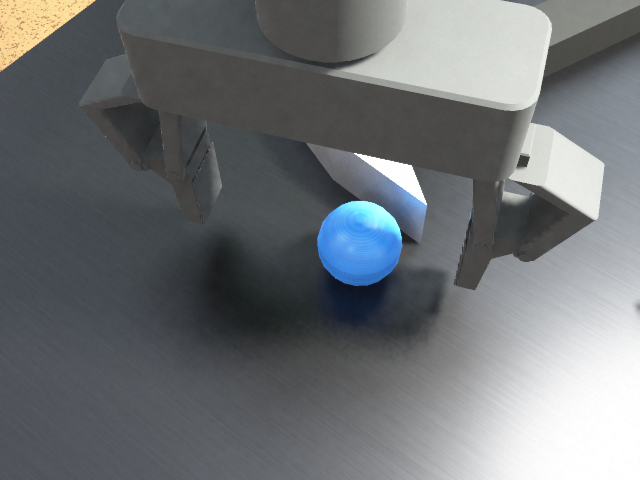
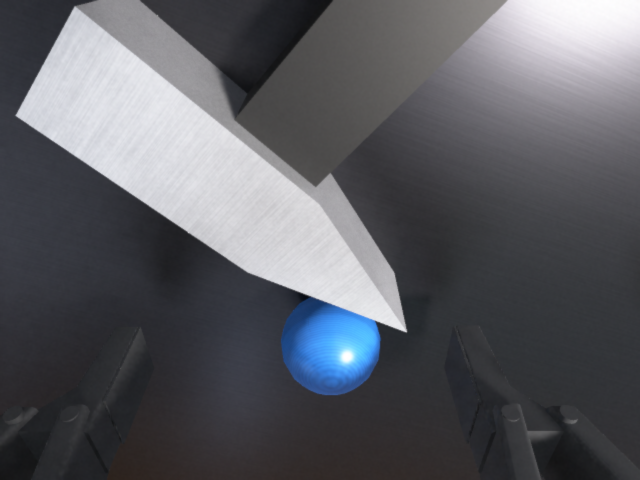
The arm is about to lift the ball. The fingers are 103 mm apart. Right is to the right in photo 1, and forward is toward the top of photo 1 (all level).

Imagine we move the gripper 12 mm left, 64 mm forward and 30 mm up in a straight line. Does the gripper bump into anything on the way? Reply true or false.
false
